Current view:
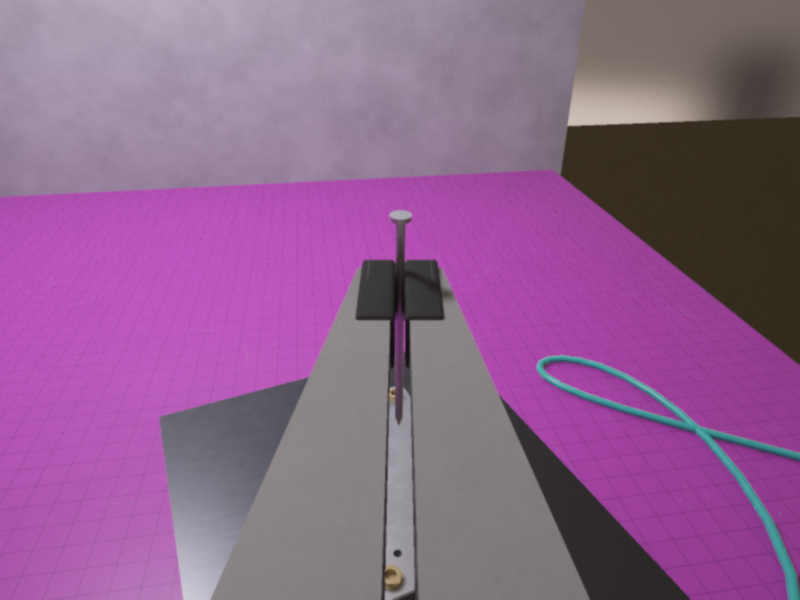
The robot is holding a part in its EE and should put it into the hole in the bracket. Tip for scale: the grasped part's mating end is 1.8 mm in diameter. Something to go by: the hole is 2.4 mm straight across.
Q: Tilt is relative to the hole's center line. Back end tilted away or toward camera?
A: toward
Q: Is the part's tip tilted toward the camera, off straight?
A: No.
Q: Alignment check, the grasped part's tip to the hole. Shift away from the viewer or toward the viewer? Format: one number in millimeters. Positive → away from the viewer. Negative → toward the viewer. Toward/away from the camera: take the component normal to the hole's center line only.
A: -1
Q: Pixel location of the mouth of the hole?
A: x=397, y=553
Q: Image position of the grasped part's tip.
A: x=398, y=425
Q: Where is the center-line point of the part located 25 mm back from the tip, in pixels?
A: x=399, y=336
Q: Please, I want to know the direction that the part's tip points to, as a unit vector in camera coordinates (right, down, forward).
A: [-0.01, 0.85, 0.53]
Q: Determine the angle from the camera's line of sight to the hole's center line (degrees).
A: 36
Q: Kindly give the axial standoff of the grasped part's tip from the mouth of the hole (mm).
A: 44
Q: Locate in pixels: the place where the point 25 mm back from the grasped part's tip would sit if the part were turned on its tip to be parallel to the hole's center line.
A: x=398, y=333
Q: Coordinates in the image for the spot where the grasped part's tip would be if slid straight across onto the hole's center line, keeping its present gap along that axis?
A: x=397, y=427
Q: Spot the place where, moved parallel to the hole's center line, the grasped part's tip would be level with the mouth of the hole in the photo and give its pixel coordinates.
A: x=398, y=550
